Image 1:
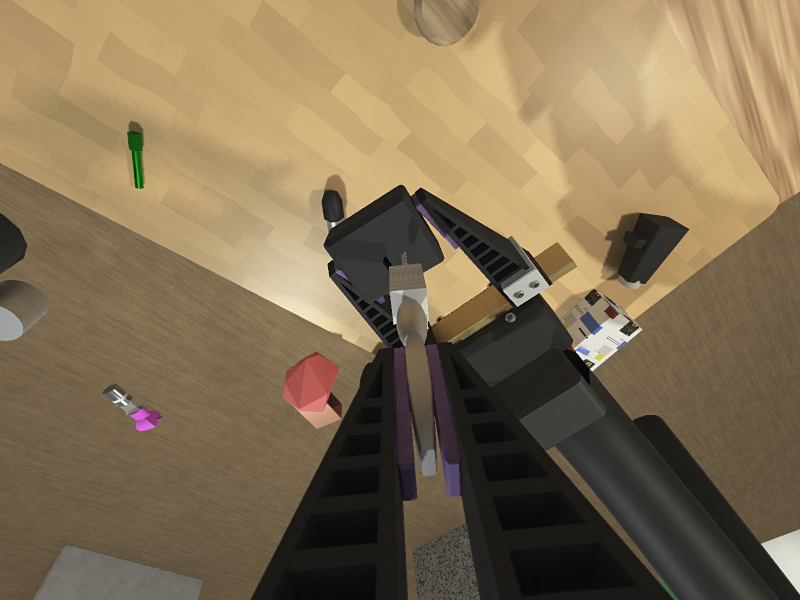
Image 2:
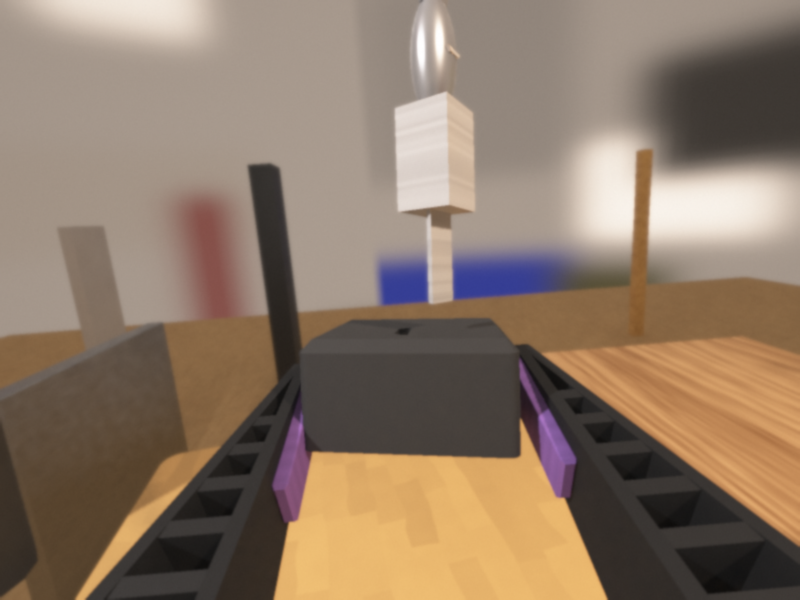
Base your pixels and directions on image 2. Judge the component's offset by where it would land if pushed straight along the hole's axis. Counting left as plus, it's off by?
-7 mm
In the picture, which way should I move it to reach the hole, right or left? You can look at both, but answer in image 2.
left
